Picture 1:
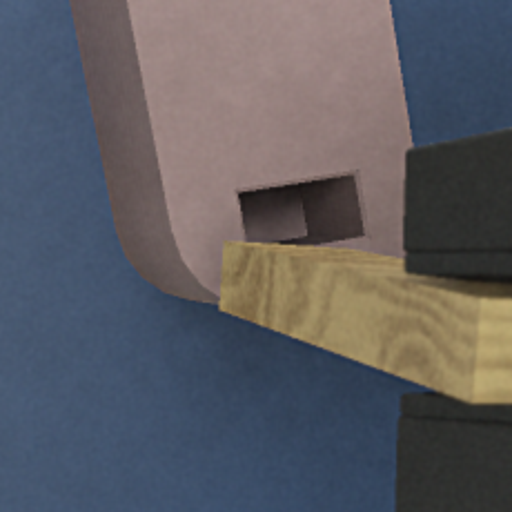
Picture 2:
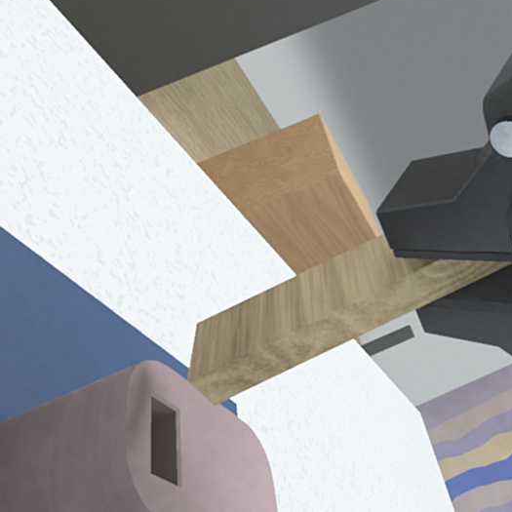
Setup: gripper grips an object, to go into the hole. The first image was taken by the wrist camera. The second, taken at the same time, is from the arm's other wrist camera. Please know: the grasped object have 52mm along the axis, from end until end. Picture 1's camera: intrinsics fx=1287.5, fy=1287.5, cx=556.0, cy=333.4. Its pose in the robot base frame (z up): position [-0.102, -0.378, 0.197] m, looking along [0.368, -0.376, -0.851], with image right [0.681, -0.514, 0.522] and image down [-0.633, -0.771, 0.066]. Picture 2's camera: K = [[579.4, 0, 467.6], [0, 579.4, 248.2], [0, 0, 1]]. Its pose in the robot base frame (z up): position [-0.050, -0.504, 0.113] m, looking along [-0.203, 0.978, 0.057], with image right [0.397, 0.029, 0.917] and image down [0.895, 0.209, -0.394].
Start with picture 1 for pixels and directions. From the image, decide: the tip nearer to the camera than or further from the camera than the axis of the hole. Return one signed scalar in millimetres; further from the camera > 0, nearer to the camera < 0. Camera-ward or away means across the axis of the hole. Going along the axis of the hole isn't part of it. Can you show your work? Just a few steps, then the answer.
Picture 1: tip at (286, 278), hole at (304, 214)
Picture 2: tip at (205, 362), hole at (166, 438)
Let g be the gap along the axis, d the offset away from picture 1's camera, and s the offset downward in picture 1
s ≈ 6.8 mm
In picture 1 it looks -2.1 mm out along the axis: 0.35 g + 0.94 d - 0.06 s = -2.1
In picture 2 it looks 8.8 mm out along the axis: 0.88 g - 0.33 d - 0.33 s = 8.8
Solving: g = 10.4 mm, d = -5.7 mm
=> -5.7
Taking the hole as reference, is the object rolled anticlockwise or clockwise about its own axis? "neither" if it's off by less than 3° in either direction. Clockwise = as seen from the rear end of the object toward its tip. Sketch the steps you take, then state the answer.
Across its tip, its midline runs from (284, 312) to (288, 244)
Matched to the hole, that would run from (291, 311) to (281, 245)
So it's rolled about 13° clockwise
=> Clockwise
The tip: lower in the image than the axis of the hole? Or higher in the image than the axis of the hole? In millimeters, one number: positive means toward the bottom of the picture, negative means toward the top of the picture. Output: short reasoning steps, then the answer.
Tip at (286, 278), hole at (304, 214)
Gap along the axis ≈ 10.4 mm
Pushed straight in, it lands at (253, 275)
Its miss has a component of 61.9 px toward the bottom of the picture
Scale that way ≈ 9.17 px/mm
Offset = 61.9 / 9.17 = 6.8 mm
=> 6.8
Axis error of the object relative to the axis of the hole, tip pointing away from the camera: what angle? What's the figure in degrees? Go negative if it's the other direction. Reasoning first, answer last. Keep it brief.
If it were straight, the object would be seen about 20° from end-on
It's seen about 21° from end-on
Its rear end leans 21 - 20 = 1° further from the camera, so its tip points nearer to the camera
=> -1
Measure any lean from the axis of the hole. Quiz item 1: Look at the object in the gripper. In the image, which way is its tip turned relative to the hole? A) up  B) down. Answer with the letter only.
A
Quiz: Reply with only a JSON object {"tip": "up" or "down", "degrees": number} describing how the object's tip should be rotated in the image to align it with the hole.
{"tip": "down", "degrees": 4}
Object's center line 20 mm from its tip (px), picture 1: (367, 300)
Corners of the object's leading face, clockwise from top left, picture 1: (223, 240), (350, 248), (345, 314), (219, 309)
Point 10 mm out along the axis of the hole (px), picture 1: (338, 213)
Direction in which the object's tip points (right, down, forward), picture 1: [-0.53, -0.13, 0.84]
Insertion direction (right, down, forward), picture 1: [-0.52, -0.07, 0.85]
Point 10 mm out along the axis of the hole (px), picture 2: (224, 413)
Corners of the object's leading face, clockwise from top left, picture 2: (196, 323), (220, 347), (214, 405), (187, 380)
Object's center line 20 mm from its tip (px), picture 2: (315, 310)
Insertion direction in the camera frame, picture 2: [-0.92, 0.39, -0.06]
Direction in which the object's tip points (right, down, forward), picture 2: [-0.90, 0.43, 0.00]
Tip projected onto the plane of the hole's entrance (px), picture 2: (145, 388)
